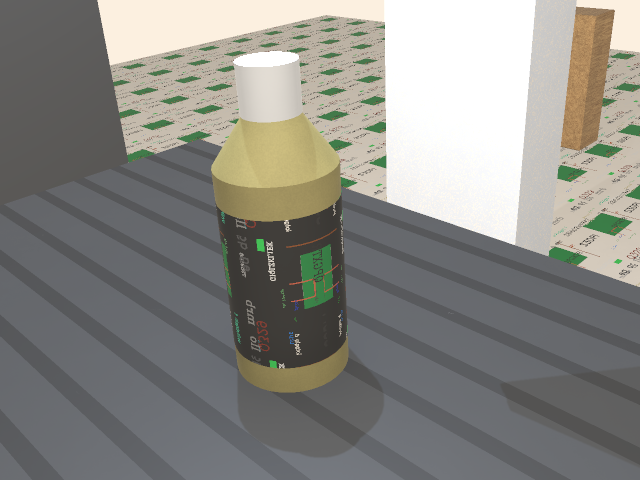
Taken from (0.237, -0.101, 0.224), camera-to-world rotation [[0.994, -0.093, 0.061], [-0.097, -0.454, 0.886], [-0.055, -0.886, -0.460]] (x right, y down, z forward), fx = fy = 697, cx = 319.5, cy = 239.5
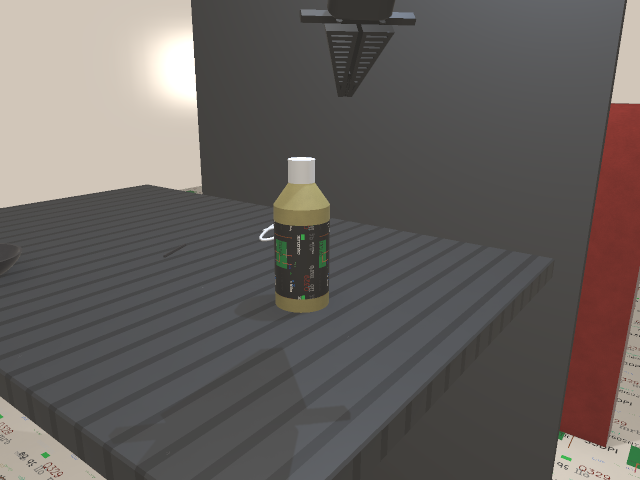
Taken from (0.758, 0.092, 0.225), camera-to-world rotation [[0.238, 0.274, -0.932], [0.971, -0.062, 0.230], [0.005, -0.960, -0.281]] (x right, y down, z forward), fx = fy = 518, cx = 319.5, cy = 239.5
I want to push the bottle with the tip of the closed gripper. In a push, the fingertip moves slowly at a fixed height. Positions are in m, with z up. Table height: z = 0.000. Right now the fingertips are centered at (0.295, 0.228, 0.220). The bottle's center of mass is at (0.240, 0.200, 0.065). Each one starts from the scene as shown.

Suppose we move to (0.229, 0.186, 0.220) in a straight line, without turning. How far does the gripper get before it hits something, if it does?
All the way

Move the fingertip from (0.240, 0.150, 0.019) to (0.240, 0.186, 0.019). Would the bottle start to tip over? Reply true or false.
false

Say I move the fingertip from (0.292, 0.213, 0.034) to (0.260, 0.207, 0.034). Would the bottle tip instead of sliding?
No.

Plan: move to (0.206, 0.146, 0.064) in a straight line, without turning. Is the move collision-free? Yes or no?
No
